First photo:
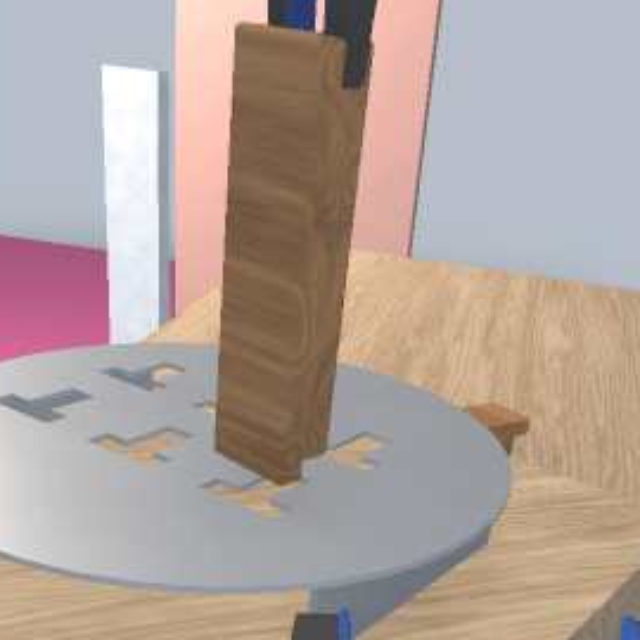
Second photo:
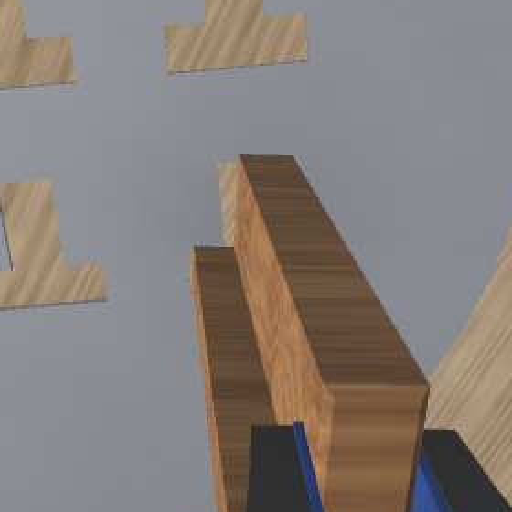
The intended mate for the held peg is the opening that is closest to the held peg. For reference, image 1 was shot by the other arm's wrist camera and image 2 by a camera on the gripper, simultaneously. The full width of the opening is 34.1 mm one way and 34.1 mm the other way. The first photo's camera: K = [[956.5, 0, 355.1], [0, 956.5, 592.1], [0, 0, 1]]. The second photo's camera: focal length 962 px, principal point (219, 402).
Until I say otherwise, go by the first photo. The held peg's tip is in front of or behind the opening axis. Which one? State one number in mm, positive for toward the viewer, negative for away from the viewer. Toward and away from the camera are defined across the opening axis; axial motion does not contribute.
-2.0
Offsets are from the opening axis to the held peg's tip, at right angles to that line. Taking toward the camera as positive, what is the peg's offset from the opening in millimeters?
-2.0 mm
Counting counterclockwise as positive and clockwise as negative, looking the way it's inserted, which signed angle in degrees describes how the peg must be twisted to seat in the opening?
7°
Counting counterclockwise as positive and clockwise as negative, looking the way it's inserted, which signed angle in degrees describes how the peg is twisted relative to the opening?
-7°
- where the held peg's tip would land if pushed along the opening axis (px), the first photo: (278, 486)
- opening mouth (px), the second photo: (249, 226)
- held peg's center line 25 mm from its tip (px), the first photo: (286, 392)
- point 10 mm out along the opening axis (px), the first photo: (267, 461)
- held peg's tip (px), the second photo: (260, 220)
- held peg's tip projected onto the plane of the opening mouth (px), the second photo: (258, 209)
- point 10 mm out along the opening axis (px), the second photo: (252, 238)
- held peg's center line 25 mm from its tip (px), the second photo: (271, 251)
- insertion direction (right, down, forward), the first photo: [-0.10, 0.86, 0.51]
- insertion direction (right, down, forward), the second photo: [-0.03, -0.45, 0.89]
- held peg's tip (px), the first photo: (280, 459)
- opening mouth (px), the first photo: (265, 487)
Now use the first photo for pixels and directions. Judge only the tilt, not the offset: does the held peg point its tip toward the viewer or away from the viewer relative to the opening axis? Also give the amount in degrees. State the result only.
away, 1°
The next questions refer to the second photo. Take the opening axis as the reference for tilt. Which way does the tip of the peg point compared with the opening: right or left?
Left
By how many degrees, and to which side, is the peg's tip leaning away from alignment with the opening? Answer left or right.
2 degrees, left
